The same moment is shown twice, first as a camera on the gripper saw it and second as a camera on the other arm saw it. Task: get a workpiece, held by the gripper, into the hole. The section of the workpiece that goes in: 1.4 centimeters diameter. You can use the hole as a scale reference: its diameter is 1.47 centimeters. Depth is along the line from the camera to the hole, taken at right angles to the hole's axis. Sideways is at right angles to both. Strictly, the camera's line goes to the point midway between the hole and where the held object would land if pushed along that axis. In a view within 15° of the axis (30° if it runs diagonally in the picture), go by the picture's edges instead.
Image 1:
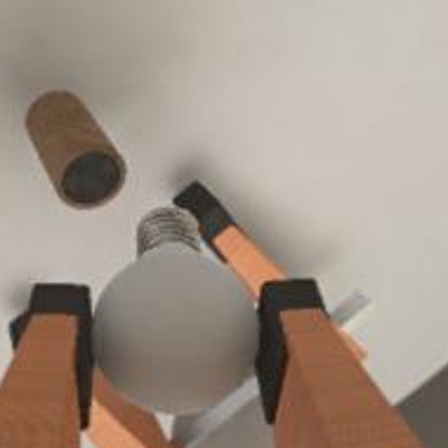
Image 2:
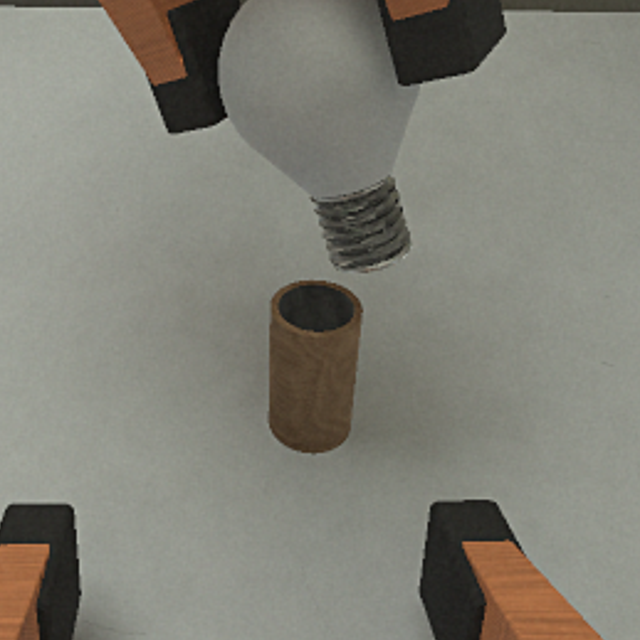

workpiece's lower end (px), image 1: (167, 230)
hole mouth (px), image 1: (91, 178)
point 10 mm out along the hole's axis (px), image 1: (105, 201)
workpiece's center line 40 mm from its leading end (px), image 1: (177, 366)
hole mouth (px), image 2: (316, 307)
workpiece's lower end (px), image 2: (371, 254)
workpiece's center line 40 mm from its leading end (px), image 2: (302, 19)
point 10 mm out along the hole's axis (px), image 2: (318, 264)
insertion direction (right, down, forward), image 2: [0.03, 0.84, 0.54]
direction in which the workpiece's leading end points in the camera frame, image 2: [0.33, 0.89, 0.32]
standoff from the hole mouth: 0.019 m
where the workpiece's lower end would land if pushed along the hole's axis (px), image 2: (362, 340)
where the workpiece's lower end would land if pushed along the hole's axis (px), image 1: (136, 186)

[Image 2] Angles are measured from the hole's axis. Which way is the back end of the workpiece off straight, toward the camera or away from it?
Away from the camera, by 8°.

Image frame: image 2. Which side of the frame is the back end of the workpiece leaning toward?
Left

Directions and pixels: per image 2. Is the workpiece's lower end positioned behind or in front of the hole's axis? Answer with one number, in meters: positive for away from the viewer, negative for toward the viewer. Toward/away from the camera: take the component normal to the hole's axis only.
-0.008

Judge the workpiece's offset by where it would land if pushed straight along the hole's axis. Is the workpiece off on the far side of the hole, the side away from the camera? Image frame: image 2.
No
